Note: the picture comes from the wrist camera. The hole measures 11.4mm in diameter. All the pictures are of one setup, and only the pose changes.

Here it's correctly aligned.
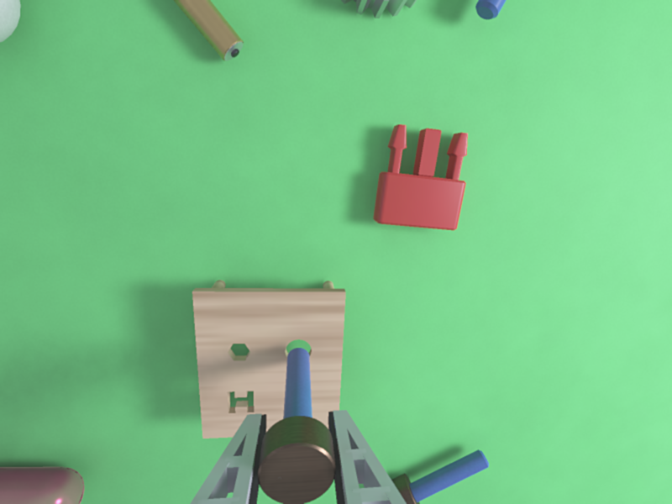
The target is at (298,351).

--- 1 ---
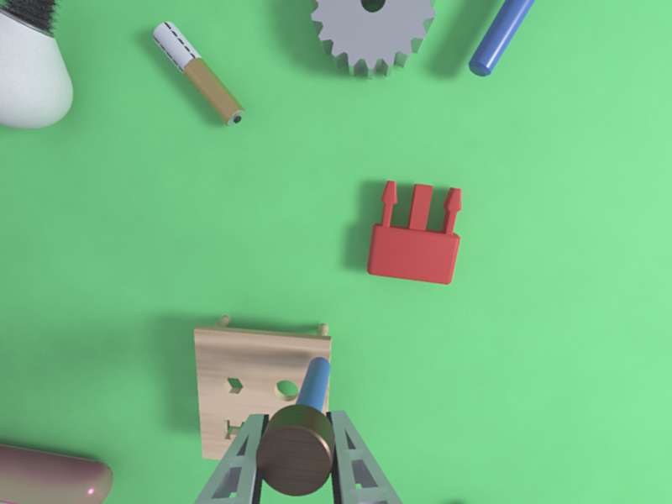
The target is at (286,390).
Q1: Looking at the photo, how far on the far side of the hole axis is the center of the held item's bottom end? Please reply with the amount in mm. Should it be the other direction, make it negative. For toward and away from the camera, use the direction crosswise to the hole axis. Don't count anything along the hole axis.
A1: -21.2

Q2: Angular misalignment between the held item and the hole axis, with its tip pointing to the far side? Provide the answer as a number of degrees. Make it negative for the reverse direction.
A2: 8

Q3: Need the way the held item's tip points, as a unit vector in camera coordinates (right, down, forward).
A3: [0.08, -0.11, 0.99]

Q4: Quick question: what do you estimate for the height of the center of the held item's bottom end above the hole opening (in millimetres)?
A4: 5.1 mm

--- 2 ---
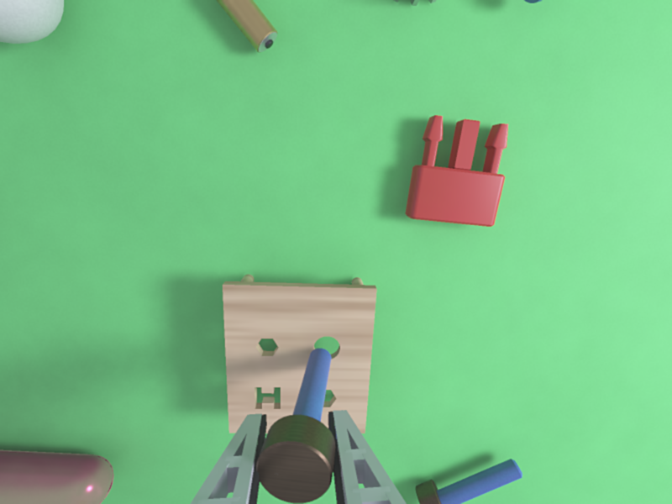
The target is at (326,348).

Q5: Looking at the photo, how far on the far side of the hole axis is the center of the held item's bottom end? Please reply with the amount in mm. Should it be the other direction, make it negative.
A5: 3.4

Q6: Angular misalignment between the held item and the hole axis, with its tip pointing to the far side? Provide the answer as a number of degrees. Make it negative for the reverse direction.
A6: 0

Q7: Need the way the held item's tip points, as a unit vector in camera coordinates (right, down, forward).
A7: [0.08, -0.25, 0.97]

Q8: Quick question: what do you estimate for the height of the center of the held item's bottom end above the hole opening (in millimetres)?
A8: 0.6 mm

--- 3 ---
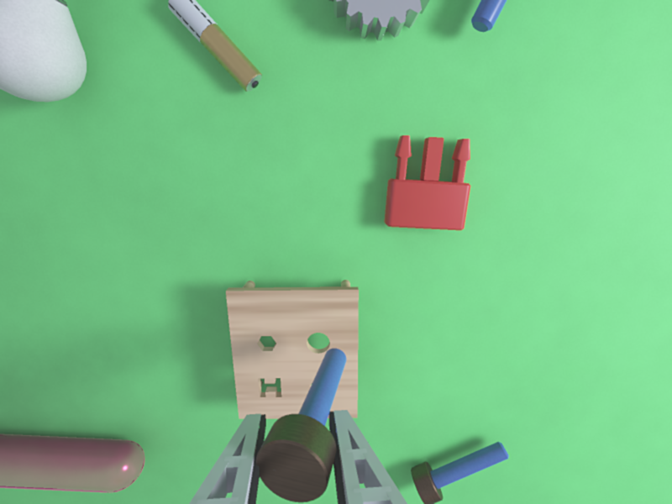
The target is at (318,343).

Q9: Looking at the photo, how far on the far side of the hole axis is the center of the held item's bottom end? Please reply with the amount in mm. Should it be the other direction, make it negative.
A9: -5.9

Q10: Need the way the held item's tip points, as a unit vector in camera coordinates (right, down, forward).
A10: [0.22, -0.25, 0.94]

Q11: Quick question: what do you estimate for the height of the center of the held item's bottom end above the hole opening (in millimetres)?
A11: 20.0 mm

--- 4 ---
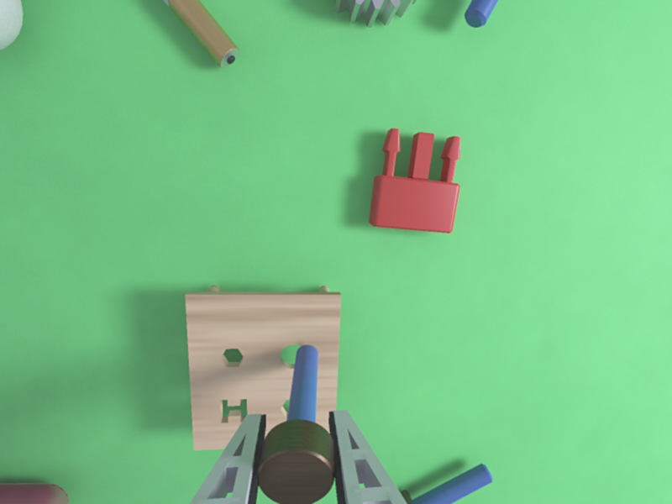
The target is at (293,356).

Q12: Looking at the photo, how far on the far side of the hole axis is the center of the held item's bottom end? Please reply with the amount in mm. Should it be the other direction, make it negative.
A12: -2.1

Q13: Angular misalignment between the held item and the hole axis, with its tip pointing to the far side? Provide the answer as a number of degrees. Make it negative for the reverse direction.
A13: -6

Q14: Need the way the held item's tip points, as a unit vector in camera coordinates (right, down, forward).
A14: [-0.03, -0.31, 0.95]

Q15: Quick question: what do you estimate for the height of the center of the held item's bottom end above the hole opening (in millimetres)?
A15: 0.6 mm

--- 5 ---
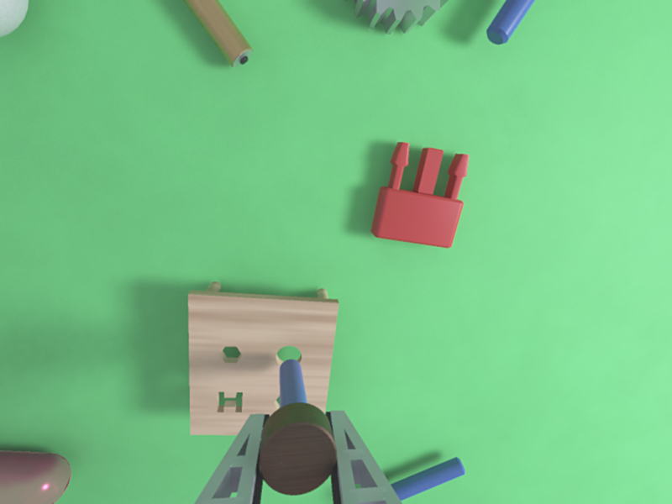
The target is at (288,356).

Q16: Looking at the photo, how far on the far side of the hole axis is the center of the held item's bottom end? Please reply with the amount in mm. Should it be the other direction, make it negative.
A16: 1.2

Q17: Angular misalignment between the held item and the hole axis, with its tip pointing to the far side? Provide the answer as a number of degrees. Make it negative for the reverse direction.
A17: 13

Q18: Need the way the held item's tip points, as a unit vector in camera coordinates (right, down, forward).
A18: [-0.18, -0.08, 0.98]

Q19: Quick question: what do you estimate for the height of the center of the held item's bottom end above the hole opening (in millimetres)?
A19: 6.7 mm
